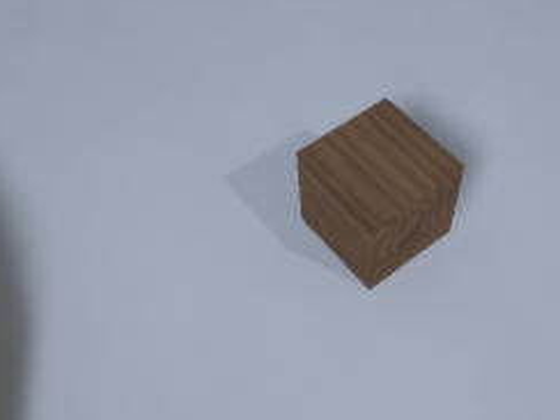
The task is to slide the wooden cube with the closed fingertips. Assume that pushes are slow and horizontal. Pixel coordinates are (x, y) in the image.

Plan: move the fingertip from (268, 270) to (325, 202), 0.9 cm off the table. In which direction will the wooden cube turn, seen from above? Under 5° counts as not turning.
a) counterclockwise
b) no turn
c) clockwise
c
